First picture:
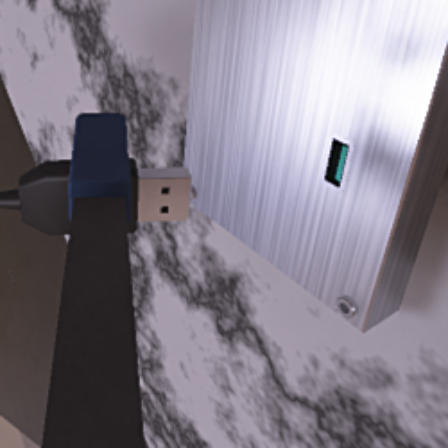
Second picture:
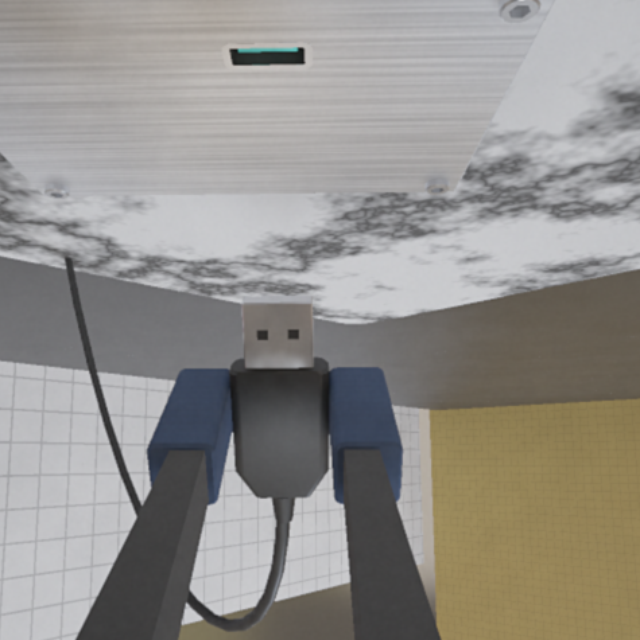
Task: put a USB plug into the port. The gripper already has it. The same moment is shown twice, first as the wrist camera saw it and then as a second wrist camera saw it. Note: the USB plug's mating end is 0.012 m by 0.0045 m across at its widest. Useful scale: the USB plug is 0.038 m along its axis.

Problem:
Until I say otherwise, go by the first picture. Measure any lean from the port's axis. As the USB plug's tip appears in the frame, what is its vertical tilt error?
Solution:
Tip tilted down
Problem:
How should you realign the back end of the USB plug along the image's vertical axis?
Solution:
Tilt it down
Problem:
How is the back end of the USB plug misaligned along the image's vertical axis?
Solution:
Tilted up
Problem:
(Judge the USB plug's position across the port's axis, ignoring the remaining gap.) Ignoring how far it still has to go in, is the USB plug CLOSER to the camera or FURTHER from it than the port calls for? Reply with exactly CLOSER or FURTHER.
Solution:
FURTHER
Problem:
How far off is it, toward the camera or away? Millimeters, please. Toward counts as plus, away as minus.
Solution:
-8.2 mm
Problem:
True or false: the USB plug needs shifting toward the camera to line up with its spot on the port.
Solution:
True
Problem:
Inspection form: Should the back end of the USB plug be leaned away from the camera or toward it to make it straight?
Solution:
The back end should be leaned 22° toward the camera.
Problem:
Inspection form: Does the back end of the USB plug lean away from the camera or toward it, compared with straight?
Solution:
The back end leans 22° away from the camera.
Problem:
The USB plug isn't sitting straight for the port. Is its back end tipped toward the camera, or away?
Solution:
Away
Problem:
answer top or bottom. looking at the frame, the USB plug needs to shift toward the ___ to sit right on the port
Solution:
bottom
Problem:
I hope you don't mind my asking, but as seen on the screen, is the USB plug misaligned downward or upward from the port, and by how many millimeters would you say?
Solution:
Upward, 6.3 mm
